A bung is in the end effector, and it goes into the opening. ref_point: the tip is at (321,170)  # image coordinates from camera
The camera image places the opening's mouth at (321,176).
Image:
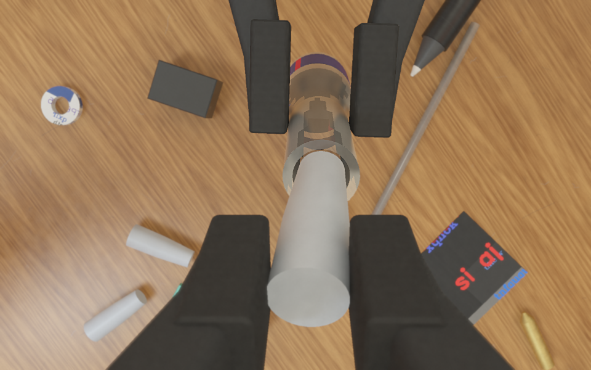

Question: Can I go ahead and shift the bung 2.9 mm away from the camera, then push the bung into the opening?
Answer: Not yet. Swing the bung's tail end 5.3° right and 11.1° towards the camera, pivoting on its tip. Then make that move, and slide it straight in.
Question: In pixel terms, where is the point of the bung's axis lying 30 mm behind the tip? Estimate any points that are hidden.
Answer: (311,266)
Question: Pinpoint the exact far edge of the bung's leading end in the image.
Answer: (323,189)
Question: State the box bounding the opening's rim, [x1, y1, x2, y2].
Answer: [292, 149, 350, 202]
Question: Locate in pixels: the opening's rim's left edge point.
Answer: (292,178)
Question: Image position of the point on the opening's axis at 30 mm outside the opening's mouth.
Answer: (324,242)
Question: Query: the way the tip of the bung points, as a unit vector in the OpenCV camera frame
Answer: [0.10, -0.57, 0.81]
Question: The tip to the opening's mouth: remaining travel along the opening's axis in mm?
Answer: 3.7 mm
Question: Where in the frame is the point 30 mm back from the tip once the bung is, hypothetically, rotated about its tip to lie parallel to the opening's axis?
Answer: (325,238)
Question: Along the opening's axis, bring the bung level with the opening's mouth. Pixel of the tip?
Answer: (321,164)
